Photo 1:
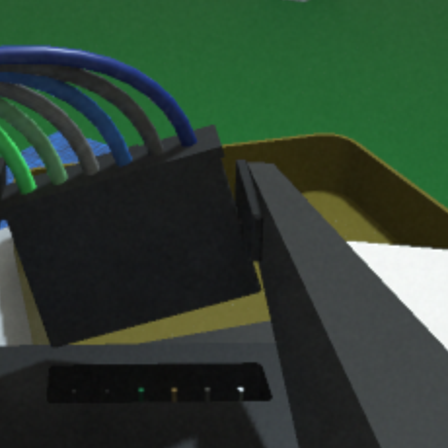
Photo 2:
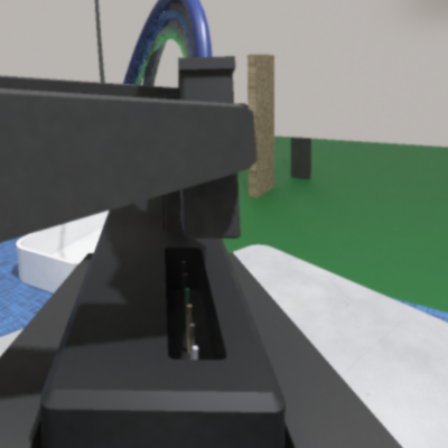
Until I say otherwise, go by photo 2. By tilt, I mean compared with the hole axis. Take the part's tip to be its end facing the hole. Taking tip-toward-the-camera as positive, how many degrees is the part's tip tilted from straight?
17 degrees
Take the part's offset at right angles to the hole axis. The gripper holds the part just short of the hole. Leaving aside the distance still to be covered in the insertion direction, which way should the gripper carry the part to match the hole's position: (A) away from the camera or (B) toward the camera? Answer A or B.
B
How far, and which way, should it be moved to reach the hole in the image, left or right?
3 mm left
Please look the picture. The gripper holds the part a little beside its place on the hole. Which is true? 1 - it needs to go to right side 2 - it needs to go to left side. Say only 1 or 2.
2
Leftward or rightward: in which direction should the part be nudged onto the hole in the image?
Leftward
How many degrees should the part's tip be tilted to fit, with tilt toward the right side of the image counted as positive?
-2°
